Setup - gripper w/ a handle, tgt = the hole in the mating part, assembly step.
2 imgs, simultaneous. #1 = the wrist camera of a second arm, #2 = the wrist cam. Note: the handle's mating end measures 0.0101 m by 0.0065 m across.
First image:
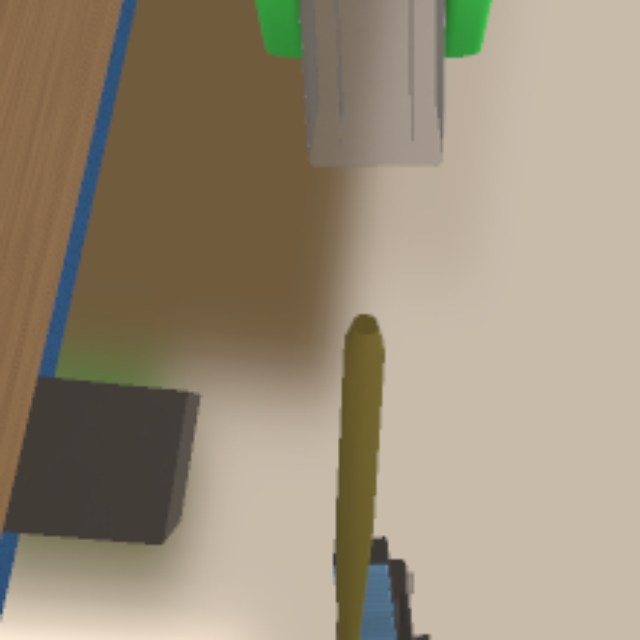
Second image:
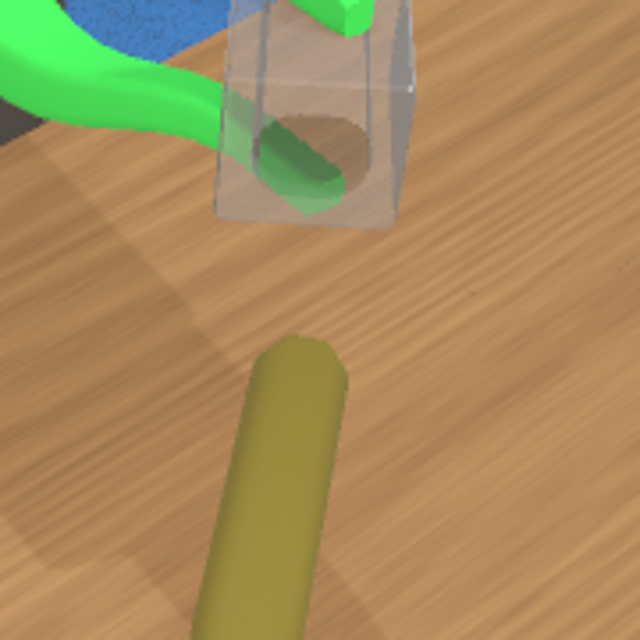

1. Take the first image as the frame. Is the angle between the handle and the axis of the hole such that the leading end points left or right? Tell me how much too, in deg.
Right, 4°
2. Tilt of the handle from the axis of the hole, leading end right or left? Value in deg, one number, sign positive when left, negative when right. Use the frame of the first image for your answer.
-4
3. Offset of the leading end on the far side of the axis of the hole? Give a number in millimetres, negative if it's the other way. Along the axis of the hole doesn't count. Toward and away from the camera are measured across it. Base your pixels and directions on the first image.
0.1
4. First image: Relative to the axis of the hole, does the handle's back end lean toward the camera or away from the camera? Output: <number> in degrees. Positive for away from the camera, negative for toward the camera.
-6
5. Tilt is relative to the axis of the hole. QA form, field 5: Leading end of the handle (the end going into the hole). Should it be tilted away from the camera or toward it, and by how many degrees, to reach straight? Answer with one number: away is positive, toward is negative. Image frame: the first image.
-6°
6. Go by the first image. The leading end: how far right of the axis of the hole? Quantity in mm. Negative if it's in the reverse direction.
-2.5
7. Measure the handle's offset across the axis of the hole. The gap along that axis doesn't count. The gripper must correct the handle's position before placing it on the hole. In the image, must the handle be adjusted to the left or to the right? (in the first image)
To the right
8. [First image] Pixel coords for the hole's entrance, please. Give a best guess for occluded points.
(376, 132)
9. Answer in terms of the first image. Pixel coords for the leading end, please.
(365, 324)
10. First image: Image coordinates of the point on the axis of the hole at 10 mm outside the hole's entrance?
(378, 192)
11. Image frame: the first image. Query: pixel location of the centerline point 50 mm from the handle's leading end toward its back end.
(352, 565)
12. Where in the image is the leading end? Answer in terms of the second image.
(305, 351)
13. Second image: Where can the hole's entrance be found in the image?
(311, 157)
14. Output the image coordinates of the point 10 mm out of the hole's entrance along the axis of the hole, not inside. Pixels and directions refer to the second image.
(310, 203)
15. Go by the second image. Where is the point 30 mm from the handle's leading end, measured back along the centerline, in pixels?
(262, 557)
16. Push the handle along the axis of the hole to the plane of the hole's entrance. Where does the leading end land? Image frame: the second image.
(309, 176)
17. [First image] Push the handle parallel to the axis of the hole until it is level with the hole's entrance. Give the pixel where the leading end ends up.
(359, 133)
